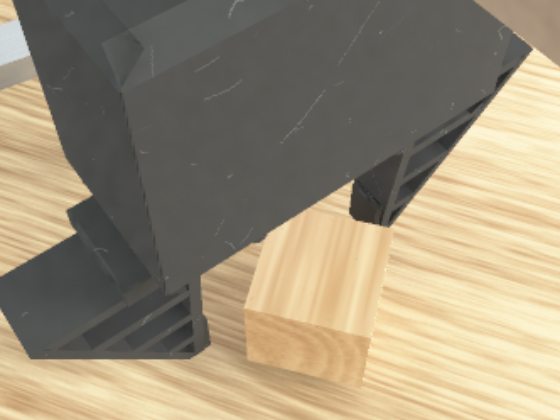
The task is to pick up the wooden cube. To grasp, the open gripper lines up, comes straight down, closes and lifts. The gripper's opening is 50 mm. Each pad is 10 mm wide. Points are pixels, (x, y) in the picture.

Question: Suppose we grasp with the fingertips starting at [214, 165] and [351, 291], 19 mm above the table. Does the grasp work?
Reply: No
